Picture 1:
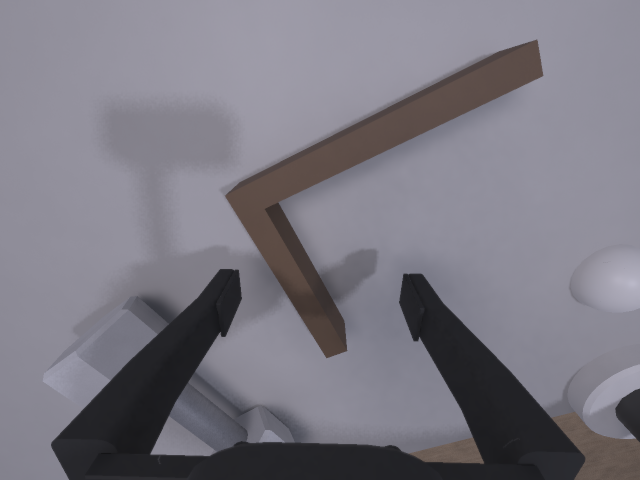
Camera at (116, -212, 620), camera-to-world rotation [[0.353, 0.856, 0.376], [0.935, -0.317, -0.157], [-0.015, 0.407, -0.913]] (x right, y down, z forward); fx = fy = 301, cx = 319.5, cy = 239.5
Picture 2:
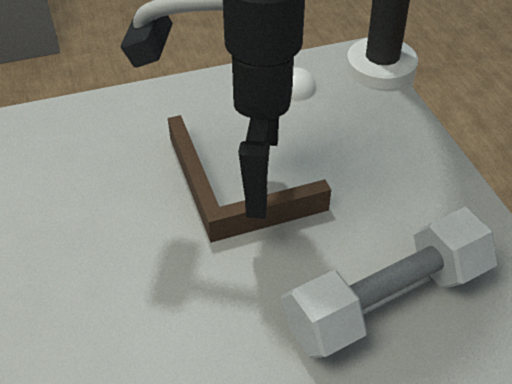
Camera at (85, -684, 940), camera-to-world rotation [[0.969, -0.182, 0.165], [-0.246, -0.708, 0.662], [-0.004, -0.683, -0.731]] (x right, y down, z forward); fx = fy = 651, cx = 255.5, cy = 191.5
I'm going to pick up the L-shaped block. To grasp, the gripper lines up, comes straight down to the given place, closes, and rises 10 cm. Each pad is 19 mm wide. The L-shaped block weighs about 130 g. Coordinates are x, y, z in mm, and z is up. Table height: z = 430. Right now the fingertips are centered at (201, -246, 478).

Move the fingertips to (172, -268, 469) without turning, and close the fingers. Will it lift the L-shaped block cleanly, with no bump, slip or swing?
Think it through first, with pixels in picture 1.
Open fingertips: (185, 246) and (344, 250)
Their height above the table: 39 mm
Way in: clear.
Between the pads: nothing. They close 7 mm short of it.
Answer: No.

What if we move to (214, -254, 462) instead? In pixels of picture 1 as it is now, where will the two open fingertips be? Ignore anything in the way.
(245, 291) and (387, 294)

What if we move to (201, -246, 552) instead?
(182, 406) and (452, 413)
